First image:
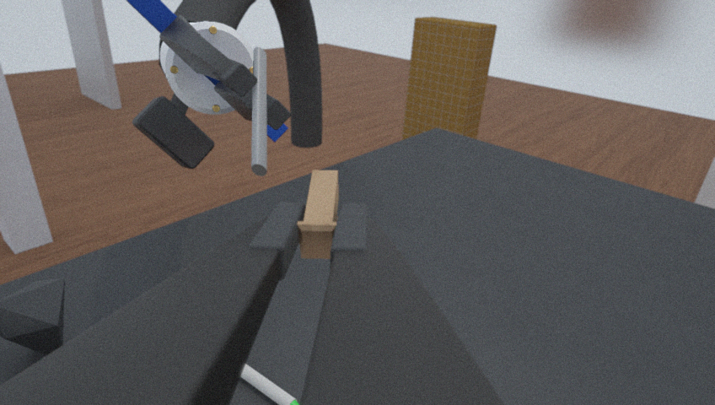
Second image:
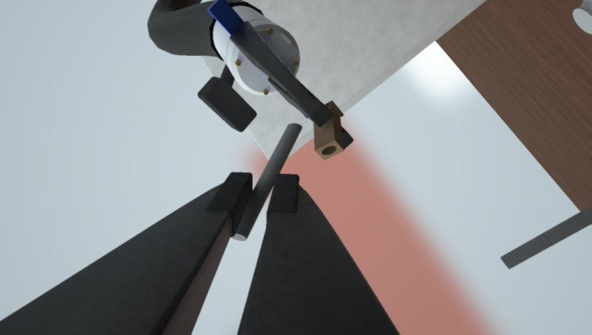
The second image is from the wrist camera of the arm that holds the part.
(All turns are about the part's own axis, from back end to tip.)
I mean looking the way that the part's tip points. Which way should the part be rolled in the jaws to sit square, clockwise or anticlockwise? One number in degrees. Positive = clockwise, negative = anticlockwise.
27
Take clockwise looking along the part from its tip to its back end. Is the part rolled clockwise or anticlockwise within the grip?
Clockwise
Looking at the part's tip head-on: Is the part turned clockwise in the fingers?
Yes
